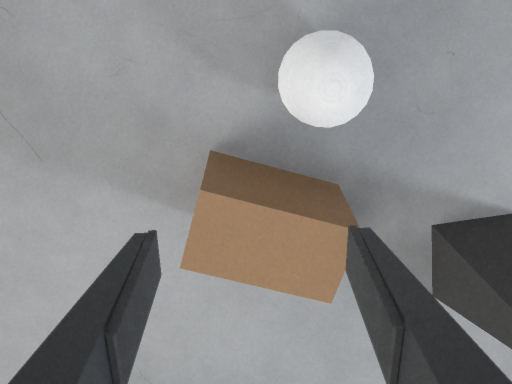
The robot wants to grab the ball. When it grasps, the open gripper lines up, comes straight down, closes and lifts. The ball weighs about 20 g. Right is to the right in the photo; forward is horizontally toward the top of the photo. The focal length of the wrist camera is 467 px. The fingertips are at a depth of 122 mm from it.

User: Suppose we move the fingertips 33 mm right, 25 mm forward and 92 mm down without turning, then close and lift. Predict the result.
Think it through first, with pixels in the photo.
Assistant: Open fingertips: (270, 91) and (385, 88)
Their height above the table: 22 mm
Way in: clear.
The fingers overlap it by 18 mm from their tips.
Width at the pads: 38 mm
Once gripped, the pads press on it about 10° from head-on.
Weight: about 20 g
Center of mass: (325, 79), 4 mm horizontally from the middle of where it's gripped
The pads can hold that.
Answer: It's held firmly, and lifts cleanly.

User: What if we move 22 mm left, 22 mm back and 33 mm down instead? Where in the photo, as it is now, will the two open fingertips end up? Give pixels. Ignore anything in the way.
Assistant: (118, 262) and (260, 258)

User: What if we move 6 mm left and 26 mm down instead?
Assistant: (153, 211) and (309, 207)

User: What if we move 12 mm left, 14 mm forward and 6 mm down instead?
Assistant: (112, 194) and (300, 190)

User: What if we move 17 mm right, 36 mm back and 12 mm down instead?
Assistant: (228, 333) and (383, 329)

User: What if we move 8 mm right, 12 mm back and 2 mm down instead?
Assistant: (194, 288) and (371, 284)

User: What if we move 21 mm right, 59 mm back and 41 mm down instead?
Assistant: (244, 331) and (368, 328)

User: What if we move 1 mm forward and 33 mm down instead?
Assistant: (176, 200) and (326, 197)
